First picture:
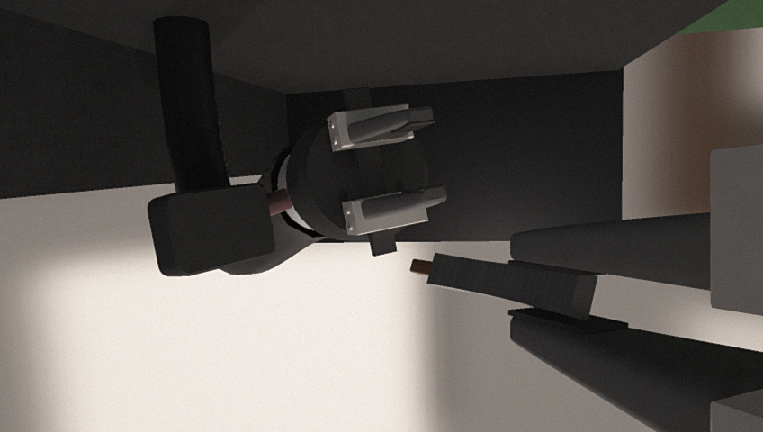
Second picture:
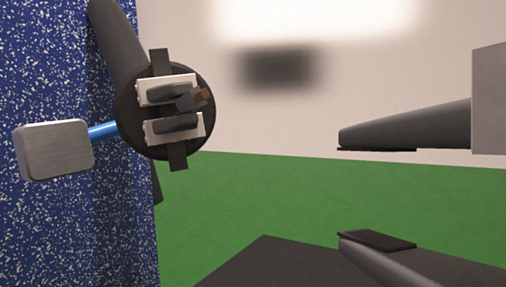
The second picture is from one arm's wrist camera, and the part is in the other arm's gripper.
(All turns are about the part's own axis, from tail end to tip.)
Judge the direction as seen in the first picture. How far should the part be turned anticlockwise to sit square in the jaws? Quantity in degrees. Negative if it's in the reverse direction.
18

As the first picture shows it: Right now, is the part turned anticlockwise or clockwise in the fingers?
clockwise

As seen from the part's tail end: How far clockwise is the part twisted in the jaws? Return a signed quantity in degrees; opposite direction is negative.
18

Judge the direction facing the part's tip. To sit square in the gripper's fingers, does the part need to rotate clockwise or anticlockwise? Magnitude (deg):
clockwise, 18 degrees
